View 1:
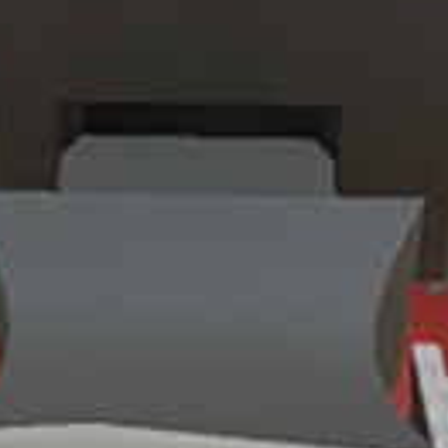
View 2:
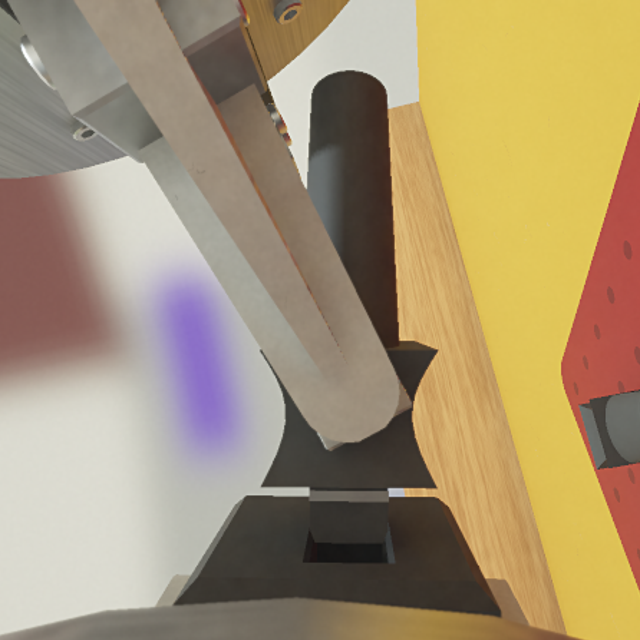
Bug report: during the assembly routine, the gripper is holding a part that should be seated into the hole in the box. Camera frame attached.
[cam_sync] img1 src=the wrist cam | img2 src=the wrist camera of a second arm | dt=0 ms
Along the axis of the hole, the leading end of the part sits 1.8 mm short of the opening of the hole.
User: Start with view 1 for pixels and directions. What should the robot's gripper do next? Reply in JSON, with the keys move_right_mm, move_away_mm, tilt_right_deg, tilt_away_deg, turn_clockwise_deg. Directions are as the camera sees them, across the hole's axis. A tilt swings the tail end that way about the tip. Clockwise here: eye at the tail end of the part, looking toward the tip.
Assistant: {"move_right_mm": 0.0, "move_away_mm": 0.0, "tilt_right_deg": 0, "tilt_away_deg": 0, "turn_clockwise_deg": 0}
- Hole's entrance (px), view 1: (198, 156)
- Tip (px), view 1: (198, 177)
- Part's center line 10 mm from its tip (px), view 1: (194, 305)
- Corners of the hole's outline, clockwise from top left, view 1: (65, 107), (331, 112), (325, 202), (74, 198)
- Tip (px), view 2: (349, 522)
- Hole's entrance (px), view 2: (349, 534)
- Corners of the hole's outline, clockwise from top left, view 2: (317, 513), (382, 514), (389, 561), (308, 560)
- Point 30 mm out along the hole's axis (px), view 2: (349, 328)
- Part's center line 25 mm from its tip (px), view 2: (349, 350)
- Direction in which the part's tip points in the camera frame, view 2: [0.00, 1.00, 0.05]
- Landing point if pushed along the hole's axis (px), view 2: (349, 534)
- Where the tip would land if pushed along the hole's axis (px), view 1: (198, 156)
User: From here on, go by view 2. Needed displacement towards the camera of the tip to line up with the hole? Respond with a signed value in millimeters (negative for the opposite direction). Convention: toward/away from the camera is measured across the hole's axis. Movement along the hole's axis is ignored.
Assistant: 0.0
